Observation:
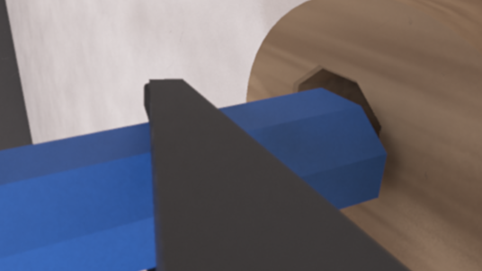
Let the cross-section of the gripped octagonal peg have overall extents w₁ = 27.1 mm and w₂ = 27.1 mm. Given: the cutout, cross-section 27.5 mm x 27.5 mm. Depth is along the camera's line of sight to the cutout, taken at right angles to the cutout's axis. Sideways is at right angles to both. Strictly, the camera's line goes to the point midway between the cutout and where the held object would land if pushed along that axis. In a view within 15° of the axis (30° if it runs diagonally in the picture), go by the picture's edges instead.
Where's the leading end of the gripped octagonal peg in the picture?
[332, 146]
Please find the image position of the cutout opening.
[330, 123]
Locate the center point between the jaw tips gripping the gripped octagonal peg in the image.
[161, 158]
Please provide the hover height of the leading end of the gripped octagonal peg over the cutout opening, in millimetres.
8.6 mm
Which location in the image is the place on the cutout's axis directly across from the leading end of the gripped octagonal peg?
[304, 128]
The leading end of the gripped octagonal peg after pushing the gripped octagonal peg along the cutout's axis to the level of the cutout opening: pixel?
[359, 140]
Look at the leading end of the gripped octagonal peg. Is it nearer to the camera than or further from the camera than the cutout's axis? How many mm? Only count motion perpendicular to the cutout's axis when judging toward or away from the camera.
Nearer, 7.5 mm
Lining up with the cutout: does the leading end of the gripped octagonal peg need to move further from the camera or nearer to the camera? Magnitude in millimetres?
Further, 7.5 mm
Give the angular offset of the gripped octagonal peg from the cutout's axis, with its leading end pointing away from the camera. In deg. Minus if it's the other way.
2
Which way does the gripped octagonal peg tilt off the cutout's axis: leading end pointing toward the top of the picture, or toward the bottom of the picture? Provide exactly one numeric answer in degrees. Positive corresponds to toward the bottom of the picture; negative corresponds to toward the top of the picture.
-1
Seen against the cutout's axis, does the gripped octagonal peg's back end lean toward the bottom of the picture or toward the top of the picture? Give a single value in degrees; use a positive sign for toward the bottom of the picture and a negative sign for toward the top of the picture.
1
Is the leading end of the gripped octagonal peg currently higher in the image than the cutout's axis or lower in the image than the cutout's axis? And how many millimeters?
Lower, 5.8 mm
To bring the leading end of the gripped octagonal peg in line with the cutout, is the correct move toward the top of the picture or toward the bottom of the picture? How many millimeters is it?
Up, 5.8 mm
